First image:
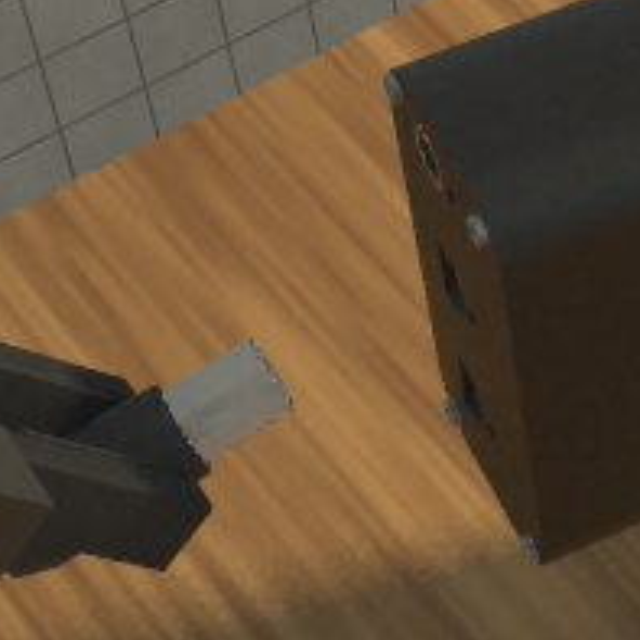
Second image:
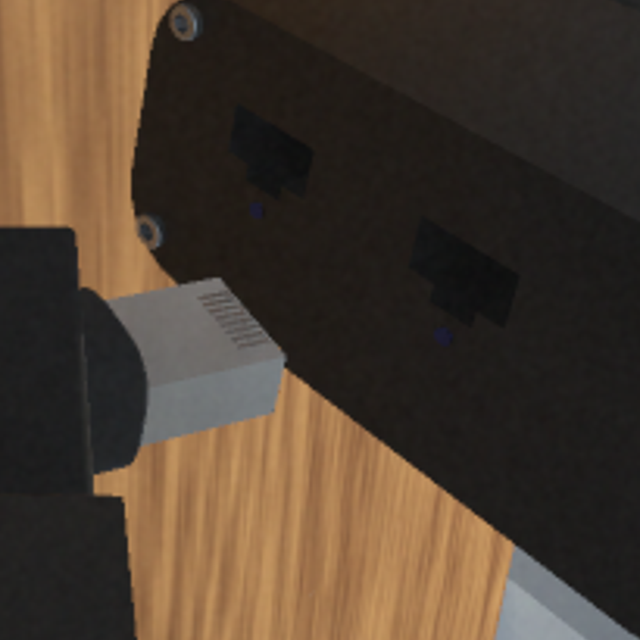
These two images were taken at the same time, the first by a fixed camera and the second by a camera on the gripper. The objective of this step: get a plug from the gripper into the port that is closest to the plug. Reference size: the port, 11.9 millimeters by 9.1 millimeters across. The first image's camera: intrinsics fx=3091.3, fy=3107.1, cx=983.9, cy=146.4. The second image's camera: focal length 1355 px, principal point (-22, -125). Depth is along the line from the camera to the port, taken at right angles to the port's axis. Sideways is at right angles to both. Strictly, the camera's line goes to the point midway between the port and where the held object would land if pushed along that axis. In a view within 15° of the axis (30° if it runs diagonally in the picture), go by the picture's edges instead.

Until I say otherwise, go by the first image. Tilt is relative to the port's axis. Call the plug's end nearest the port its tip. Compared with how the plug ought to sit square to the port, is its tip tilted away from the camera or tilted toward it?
Toward it

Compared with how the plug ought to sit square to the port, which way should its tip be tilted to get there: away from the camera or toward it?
Away from the camera

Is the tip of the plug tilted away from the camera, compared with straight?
No

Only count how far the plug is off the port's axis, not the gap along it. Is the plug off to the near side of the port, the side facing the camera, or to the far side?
far

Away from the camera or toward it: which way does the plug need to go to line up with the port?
toward

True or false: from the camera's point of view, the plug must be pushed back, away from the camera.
False

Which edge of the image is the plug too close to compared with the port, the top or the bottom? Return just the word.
bottom

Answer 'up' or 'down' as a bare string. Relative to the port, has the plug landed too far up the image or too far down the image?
down

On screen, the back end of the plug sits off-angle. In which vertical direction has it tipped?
Down

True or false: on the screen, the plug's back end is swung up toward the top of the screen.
False

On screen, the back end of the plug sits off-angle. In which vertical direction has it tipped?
Down
